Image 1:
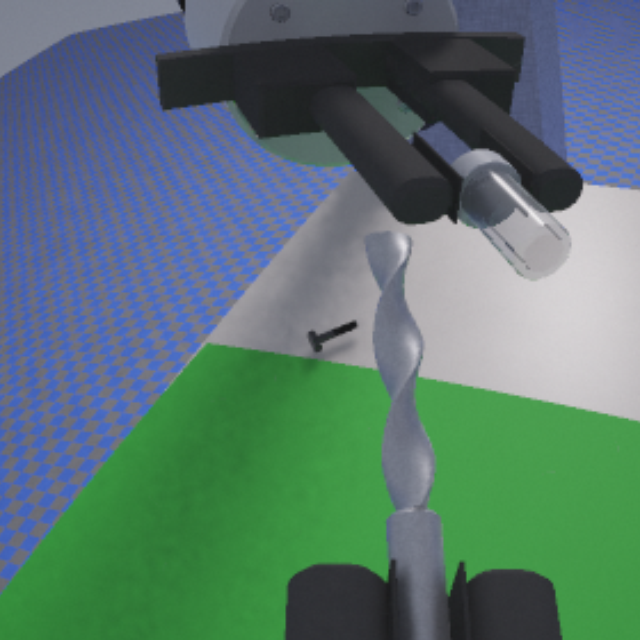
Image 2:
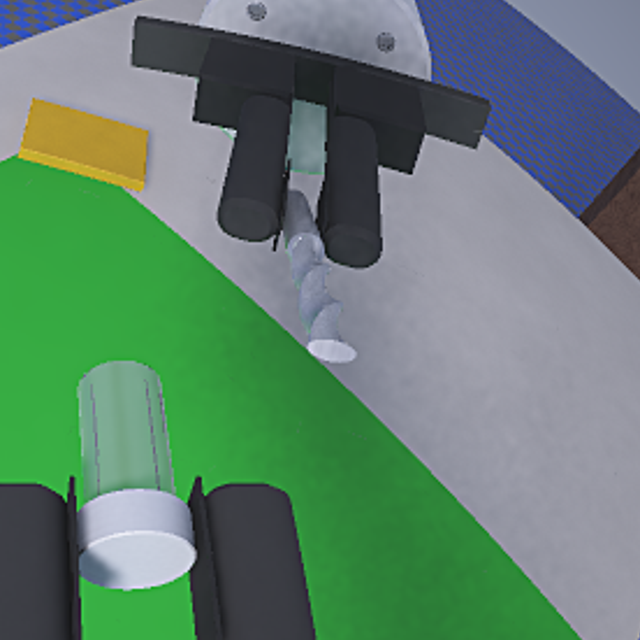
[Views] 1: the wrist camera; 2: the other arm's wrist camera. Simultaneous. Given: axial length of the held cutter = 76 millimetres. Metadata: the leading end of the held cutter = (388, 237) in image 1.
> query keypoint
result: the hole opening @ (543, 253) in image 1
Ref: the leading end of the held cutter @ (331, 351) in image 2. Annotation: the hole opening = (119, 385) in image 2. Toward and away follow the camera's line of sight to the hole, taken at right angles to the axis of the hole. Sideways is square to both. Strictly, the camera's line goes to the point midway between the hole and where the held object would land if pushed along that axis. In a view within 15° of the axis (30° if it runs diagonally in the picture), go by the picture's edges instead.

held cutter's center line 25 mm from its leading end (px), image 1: (402, 390)
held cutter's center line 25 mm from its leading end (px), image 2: (315, 285)
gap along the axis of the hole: 1 mm
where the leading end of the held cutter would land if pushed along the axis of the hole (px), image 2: (333, 357)
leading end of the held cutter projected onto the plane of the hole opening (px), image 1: (385, 234)

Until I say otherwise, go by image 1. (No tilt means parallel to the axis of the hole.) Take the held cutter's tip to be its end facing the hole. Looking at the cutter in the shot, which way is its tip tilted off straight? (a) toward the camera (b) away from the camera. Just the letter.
a

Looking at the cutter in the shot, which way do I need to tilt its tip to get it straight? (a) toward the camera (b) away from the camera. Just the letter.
b

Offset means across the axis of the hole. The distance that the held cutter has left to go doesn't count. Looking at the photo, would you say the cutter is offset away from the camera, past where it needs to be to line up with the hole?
No

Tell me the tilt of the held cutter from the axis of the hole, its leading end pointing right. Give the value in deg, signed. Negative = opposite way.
25

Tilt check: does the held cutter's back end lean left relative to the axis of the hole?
yes

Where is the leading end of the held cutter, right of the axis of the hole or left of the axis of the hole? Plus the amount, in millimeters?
17 mm left

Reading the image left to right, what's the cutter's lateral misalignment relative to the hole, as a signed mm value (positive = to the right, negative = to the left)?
-17 mm

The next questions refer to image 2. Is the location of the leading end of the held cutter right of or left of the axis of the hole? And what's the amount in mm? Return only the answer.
28 mm right
